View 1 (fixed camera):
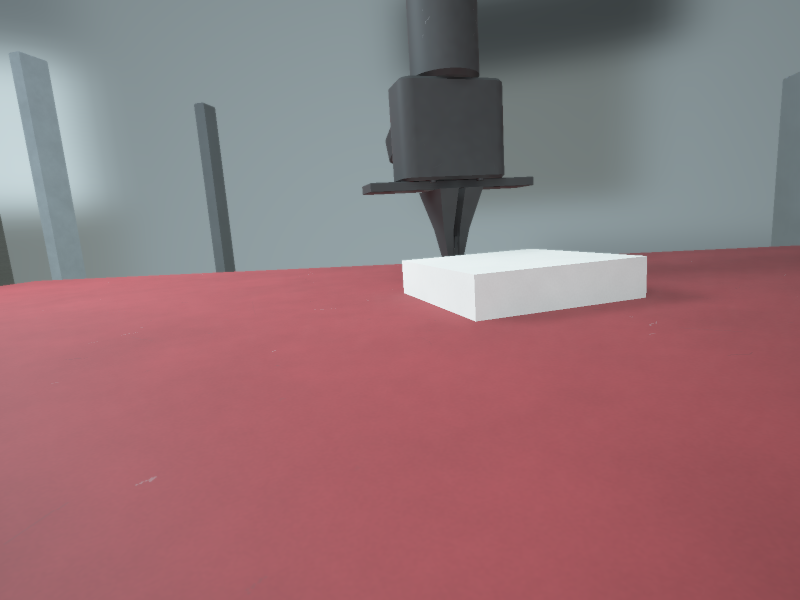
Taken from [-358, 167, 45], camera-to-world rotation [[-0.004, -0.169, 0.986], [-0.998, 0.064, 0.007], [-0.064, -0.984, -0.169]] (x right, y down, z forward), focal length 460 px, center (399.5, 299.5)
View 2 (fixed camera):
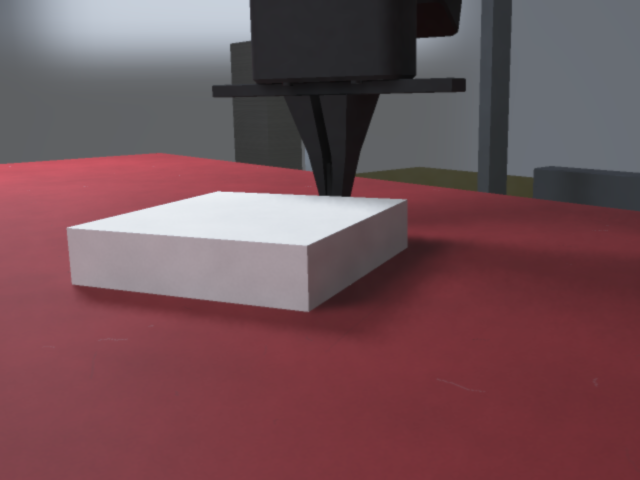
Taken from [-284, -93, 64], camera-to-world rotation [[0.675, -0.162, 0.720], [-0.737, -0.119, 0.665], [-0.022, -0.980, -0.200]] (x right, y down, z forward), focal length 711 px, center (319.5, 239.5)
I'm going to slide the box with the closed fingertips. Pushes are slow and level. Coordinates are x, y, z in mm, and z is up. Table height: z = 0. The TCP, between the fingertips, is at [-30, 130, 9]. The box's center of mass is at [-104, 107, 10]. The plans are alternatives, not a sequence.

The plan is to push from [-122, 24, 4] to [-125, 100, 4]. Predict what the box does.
It slides, and turns clockwise by about 20° (seen from above).

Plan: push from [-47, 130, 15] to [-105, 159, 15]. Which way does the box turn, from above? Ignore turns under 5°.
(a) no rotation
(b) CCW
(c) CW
b

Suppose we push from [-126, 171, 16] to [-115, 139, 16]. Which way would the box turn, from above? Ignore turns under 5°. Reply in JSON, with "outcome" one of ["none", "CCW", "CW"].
{"outcome": "none"}

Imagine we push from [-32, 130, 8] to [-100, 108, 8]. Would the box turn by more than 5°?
No.

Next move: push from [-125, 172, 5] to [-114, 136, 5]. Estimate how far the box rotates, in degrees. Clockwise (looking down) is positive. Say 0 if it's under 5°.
0
